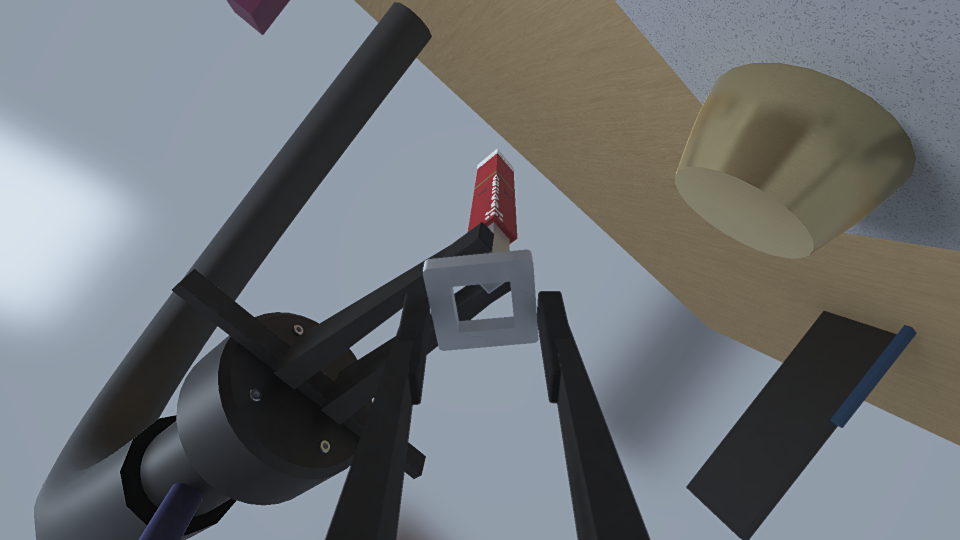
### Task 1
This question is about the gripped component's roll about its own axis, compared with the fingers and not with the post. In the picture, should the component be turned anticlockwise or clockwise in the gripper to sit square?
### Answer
clockwise
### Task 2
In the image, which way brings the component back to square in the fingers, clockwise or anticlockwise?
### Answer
clockwise
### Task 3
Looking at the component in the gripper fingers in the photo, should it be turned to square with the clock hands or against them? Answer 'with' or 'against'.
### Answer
with
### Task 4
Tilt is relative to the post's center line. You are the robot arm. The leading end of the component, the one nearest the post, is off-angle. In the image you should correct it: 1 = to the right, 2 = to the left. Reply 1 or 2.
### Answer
1
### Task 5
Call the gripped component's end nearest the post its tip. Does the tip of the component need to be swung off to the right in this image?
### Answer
Yes.
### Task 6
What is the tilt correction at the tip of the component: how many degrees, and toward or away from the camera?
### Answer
6° away from the camera
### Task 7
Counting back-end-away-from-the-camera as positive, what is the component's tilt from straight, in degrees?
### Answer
6 degrees
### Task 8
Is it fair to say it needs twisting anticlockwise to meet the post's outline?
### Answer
Yes
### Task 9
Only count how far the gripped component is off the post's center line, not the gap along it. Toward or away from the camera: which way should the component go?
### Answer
Toward the camera
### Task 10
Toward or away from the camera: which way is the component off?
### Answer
Away from the camera
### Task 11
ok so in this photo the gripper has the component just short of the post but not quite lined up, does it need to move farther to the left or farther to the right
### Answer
farther to the right
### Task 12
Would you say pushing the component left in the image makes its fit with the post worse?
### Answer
Yes
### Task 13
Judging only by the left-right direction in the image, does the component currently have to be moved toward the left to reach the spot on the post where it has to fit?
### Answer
No
